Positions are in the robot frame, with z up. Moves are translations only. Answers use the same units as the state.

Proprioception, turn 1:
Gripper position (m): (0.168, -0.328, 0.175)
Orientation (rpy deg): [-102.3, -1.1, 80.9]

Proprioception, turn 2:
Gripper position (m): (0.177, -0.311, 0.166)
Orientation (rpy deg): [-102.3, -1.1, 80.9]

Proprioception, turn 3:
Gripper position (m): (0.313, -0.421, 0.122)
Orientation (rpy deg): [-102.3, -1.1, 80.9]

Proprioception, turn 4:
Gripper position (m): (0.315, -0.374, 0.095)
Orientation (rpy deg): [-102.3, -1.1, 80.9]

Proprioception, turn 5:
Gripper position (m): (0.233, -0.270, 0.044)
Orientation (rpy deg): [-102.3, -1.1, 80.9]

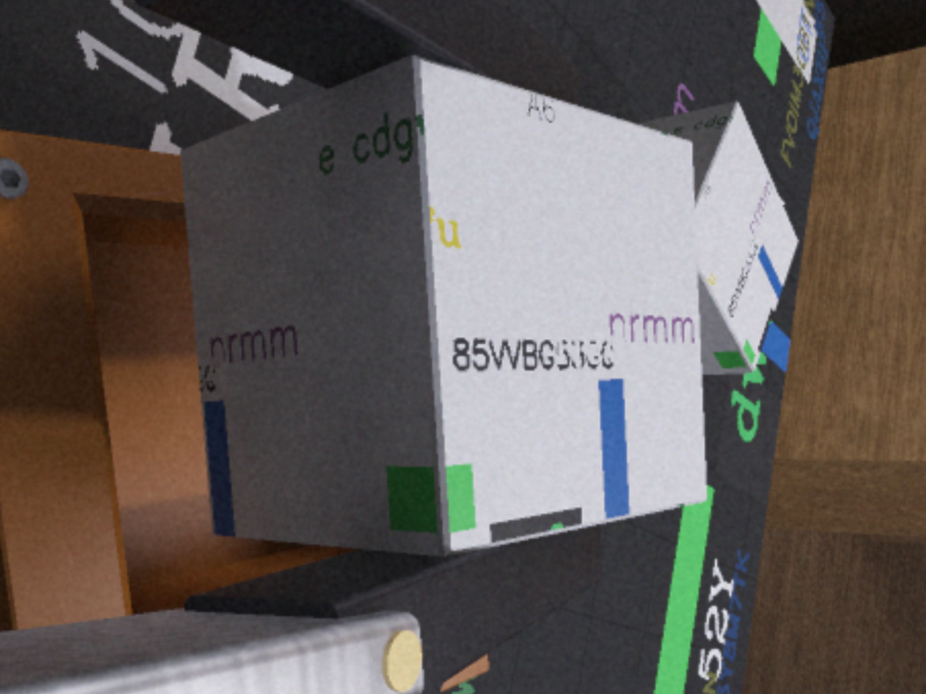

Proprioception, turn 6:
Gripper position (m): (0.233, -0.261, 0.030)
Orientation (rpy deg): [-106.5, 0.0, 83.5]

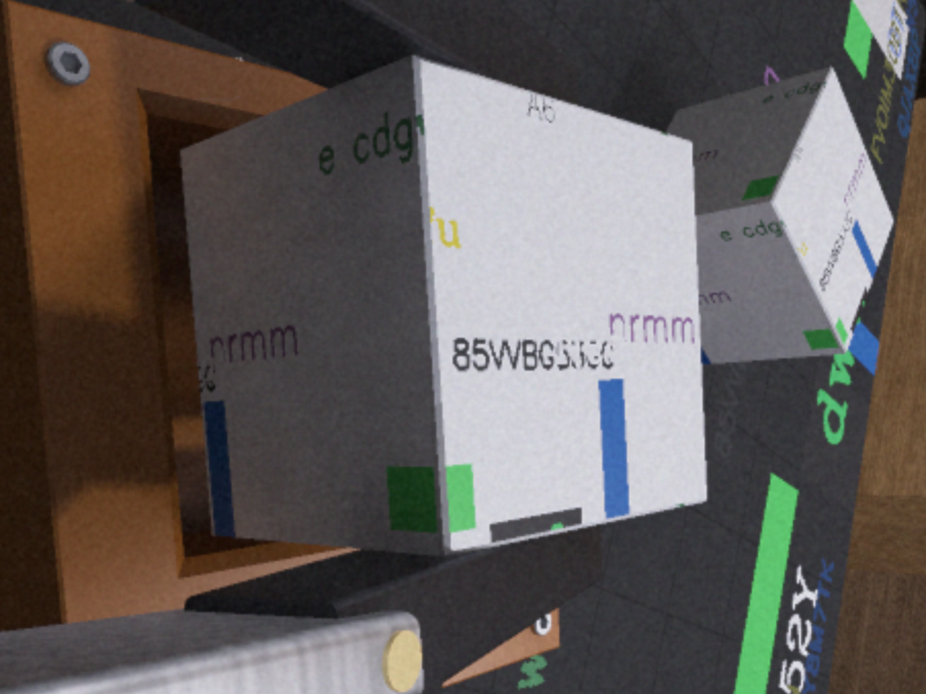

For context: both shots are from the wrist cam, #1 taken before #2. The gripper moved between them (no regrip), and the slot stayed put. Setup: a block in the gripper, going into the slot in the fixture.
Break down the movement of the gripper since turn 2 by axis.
(0.056, 0.050, -0.136)
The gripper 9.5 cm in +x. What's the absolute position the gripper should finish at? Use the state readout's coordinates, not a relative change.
(0.328, -0.261, 0.030)
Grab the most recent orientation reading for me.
[-106.5, 0.0, 83.5]
